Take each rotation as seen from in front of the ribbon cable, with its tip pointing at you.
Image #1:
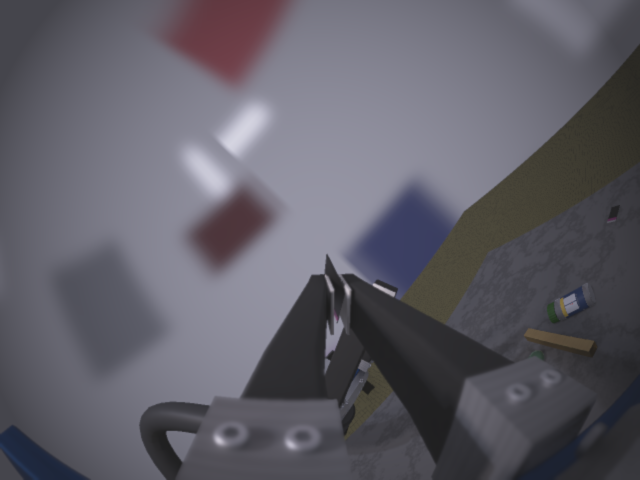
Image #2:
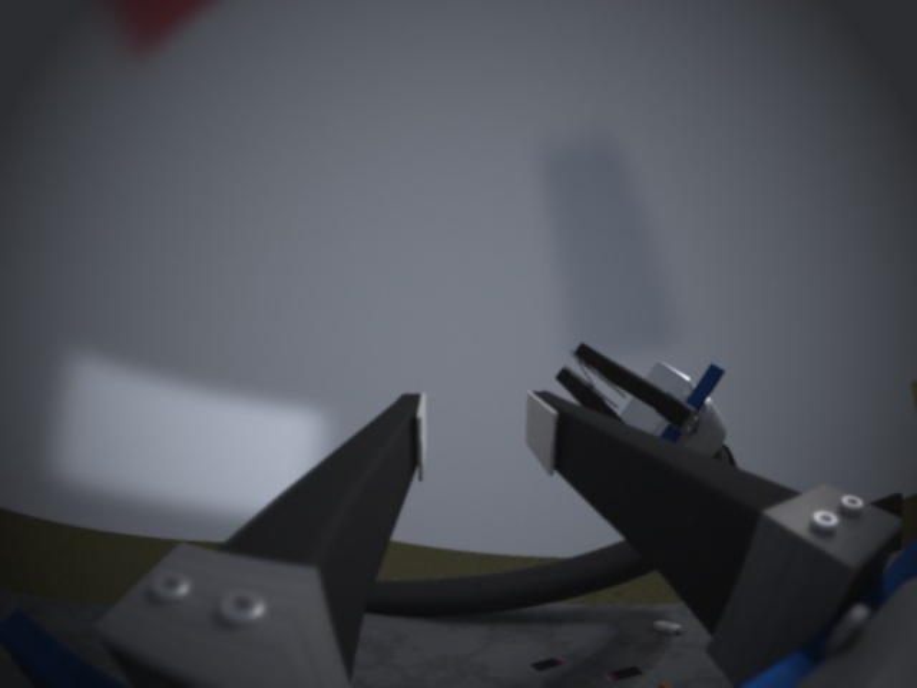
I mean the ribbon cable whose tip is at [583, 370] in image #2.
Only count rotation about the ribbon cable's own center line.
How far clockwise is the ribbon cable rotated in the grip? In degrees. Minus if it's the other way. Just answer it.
19

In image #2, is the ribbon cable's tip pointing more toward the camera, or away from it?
Toward

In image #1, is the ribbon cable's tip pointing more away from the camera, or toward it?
Away

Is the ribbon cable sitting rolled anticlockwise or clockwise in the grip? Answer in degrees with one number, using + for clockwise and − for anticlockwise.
19
